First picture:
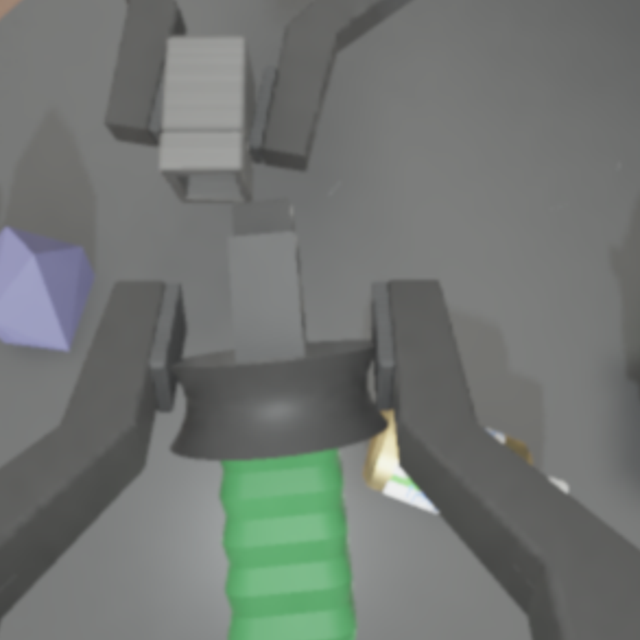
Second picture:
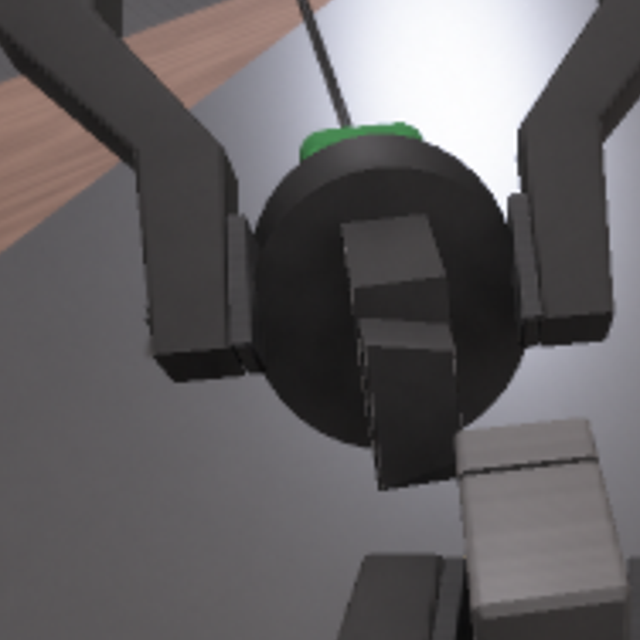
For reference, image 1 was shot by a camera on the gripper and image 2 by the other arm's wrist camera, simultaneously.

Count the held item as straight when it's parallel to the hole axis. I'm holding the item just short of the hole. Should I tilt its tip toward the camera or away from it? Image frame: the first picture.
Away from the camera.
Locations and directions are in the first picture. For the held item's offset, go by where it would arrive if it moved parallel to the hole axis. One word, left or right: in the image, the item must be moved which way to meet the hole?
left
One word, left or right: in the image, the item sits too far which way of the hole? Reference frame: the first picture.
right
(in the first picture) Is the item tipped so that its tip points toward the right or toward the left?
Its tip points toward the left.
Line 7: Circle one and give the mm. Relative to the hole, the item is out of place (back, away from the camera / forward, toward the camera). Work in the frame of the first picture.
Forward, toward the camera, 12 mm
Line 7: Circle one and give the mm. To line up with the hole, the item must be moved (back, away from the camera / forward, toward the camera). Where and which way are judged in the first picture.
Back, away from the camera, 12 mm
